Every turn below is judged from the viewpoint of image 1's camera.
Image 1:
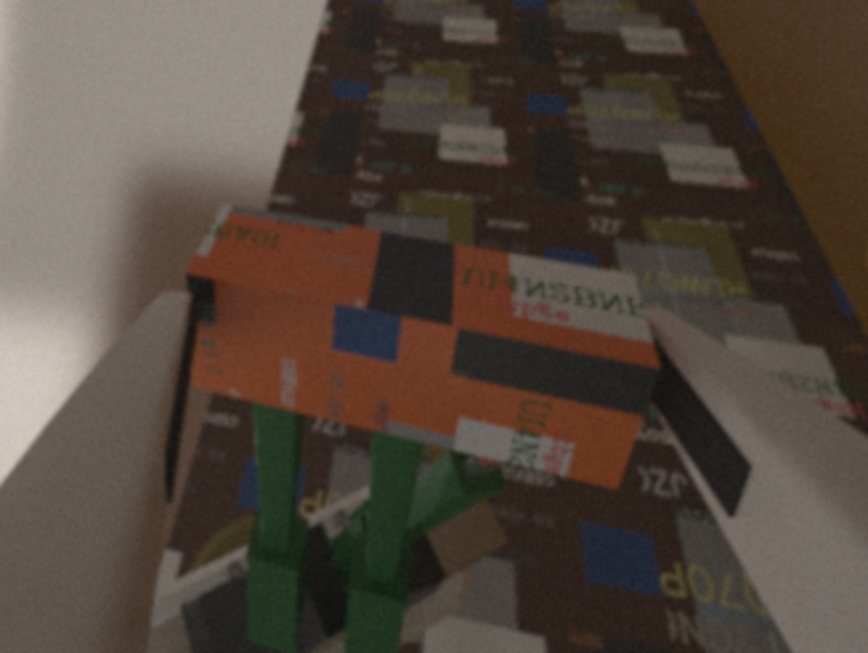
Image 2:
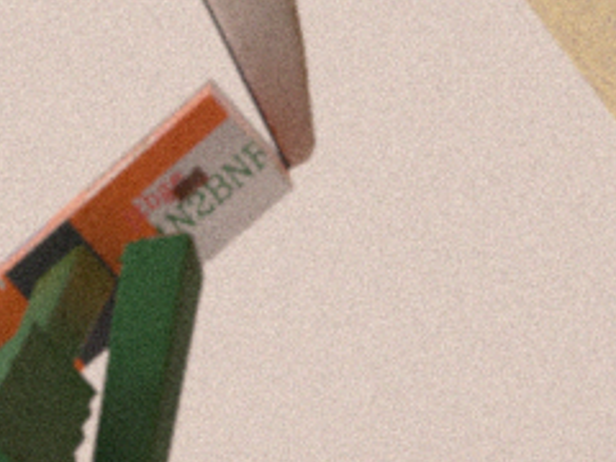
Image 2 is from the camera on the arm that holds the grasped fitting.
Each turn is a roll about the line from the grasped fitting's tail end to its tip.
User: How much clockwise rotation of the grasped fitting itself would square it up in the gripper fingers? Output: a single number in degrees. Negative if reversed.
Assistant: -12
